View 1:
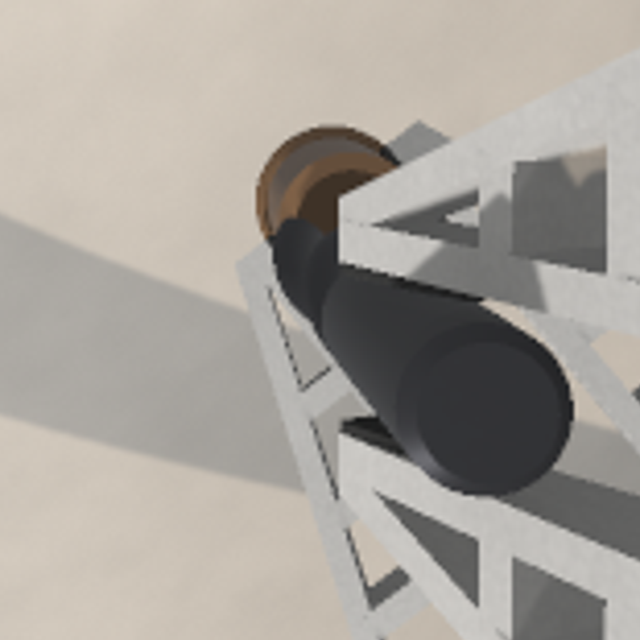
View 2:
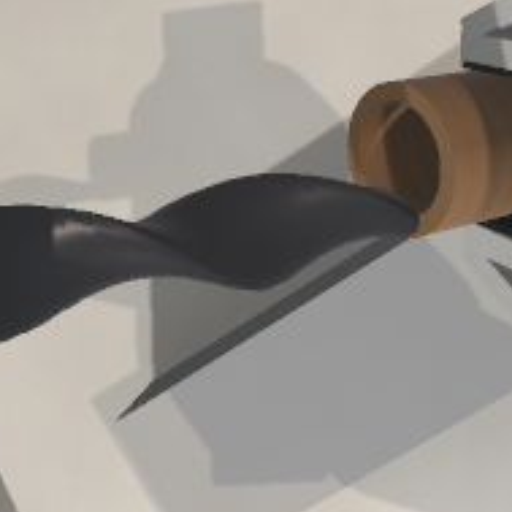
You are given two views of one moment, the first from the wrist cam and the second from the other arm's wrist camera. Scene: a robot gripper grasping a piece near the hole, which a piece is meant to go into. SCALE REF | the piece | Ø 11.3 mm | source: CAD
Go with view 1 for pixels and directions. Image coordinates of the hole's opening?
[352, 225]

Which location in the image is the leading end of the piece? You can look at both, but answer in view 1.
[315, 256]

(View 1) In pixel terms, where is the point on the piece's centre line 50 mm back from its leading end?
[392, 325]

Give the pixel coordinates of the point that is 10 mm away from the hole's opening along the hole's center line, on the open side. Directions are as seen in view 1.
[361, 236]

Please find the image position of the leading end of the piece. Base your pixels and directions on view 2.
[383, 211]

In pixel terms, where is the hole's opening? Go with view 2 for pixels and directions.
[398, 159]

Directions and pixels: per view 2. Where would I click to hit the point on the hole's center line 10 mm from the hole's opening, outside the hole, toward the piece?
[327, 172]

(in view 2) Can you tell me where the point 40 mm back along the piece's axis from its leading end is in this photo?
[46, 265]

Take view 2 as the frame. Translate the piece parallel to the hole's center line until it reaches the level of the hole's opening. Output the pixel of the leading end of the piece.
[397, 208]

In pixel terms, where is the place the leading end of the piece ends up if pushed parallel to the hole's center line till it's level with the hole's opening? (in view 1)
[314, 253]

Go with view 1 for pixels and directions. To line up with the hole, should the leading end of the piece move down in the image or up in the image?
Up

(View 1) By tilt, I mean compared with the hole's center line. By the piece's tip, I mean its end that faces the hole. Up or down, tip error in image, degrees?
Down 2°

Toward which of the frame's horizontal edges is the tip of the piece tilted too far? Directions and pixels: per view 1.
Toward the bottom edge

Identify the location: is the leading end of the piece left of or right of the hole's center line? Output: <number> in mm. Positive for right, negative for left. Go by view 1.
-4

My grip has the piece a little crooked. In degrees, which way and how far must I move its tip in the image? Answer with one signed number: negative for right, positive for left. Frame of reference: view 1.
-3°

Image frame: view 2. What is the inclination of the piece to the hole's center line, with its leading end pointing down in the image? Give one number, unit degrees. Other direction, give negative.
+3

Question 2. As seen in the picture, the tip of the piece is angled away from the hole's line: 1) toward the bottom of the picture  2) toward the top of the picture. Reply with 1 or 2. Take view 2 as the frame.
1
